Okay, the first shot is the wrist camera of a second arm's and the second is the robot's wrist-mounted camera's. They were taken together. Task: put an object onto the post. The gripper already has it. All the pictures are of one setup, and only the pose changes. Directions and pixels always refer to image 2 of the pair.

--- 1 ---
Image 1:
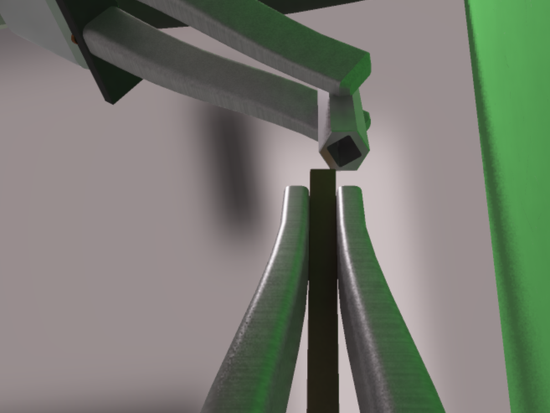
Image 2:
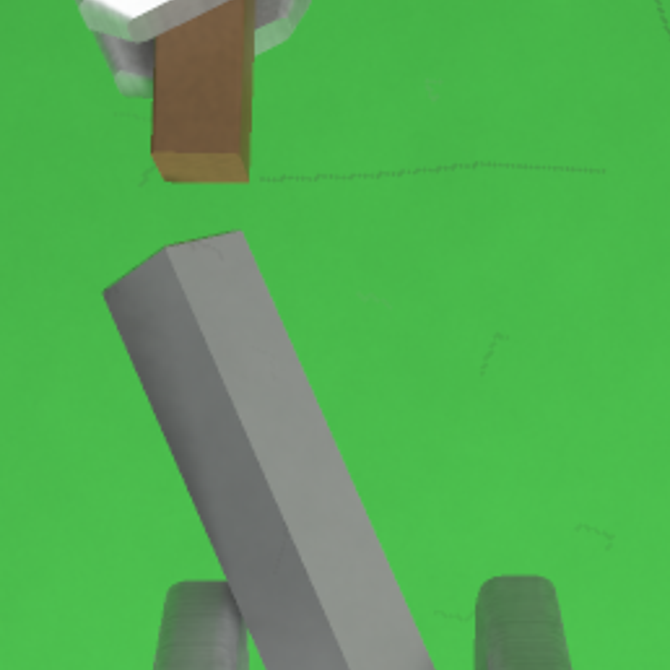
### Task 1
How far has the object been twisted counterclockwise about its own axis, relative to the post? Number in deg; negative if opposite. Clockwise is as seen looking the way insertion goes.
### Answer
-31
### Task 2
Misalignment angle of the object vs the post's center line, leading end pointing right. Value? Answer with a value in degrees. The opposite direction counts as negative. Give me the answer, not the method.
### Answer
-25
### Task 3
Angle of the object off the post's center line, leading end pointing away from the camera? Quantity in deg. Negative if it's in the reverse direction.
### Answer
+5
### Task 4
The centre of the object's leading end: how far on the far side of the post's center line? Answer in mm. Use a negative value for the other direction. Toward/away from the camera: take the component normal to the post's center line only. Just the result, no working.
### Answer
+5.7
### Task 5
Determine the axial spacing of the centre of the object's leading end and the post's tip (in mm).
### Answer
6.0

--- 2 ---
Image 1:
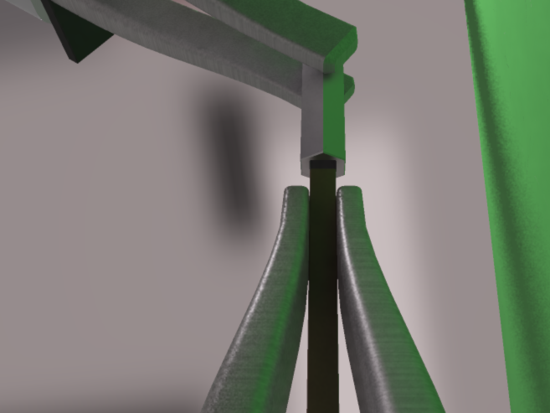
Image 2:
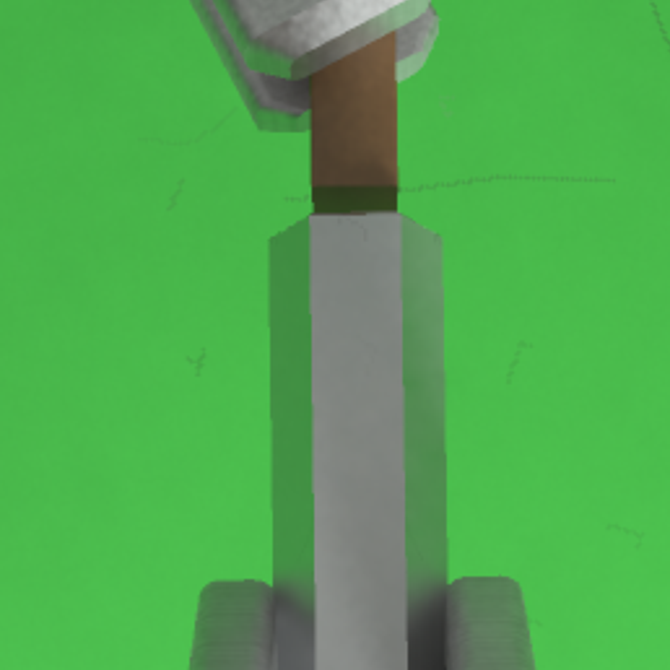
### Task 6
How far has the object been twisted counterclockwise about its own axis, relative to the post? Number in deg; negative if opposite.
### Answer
0
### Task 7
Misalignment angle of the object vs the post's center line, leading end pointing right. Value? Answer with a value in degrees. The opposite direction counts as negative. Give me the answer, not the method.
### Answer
0
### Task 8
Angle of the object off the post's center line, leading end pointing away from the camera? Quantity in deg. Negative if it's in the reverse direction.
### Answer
0
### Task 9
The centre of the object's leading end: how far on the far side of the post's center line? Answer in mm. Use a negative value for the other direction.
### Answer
0.0
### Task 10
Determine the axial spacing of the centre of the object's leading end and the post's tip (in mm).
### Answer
2.6

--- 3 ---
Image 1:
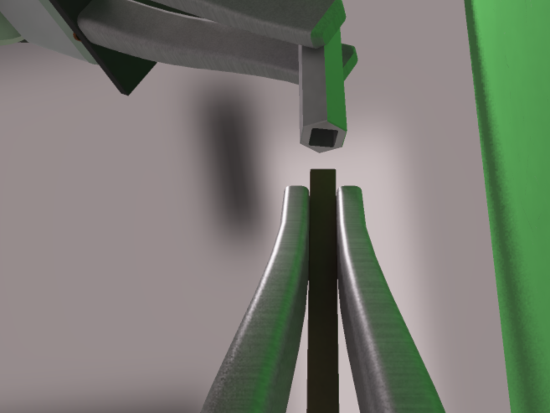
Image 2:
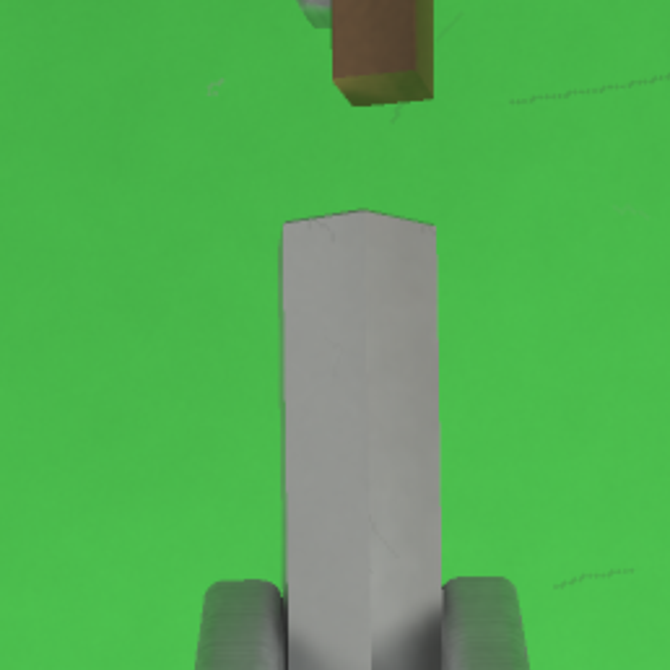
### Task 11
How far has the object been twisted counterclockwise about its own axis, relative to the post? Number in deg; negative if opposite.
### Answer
+9
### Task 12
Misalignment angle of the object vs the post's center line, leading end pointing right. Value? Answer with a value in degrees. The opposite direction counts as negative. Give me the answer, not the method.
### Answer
0
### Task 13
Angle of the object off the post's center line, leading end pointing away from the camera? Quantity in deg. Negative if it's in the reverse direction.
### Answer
+2
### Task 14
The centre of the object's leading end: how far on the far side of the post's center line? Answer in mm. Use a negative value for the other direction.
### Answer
+0.6
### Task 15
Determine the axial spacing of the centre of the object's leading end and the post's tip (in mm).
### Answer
10.5

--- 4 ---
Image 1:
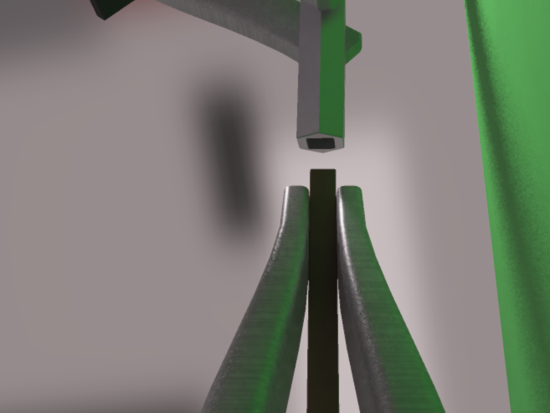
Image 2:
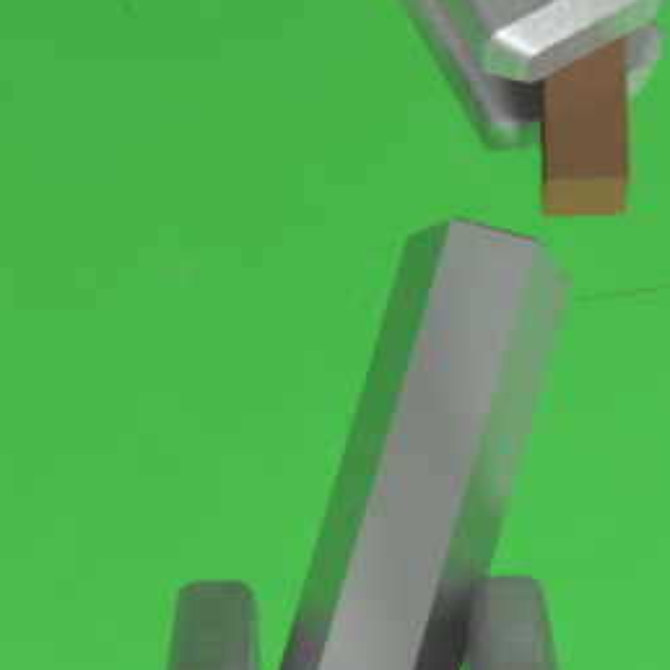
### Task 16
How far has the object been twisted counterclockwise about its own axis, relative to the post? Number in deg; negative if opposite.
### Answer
-4
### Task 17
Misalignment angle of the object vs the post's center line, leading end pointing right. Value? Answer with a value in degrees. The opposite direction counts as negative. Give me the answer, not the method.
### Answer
+17
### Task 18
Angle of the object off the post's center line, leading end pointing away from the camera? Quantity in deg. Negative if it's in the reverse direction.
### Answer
0
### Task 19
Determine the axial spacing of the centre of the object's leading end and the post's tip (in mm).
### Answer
4.6

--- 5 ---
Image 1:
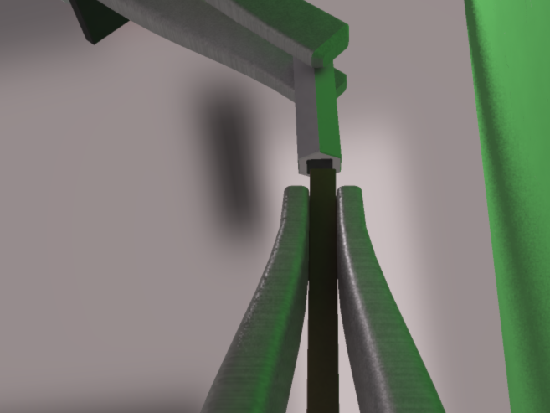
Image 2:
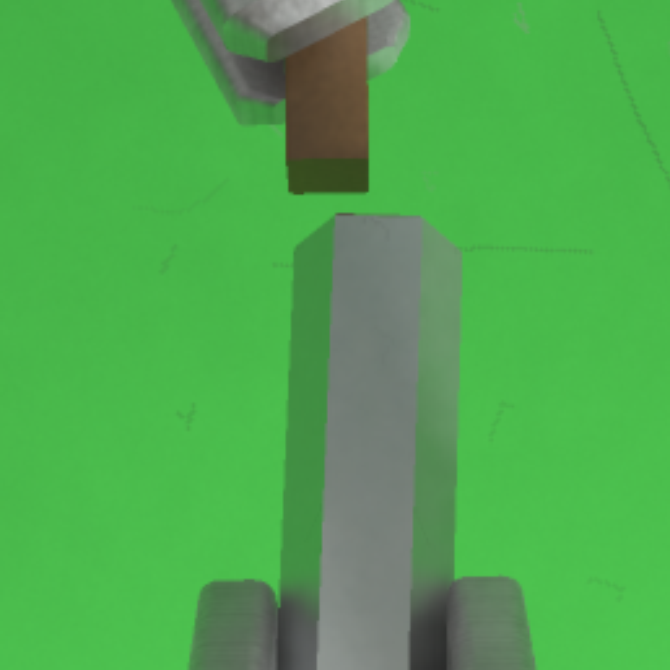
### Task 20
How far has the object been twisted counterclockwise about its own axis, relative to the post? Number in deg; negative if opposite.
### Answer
0
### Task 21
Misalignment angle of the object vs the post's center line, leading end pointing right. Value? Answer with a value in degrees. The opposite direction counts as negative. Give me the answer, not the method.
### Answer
+3
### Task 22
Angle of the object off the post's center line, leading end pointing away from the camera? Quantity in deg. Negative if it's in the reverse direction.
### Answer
+3
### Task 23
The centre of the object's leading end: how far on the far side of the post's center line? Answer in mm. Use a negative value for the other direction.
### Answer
-0.8
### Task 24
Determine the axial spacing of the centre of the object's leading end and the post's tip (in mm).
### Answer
6.0
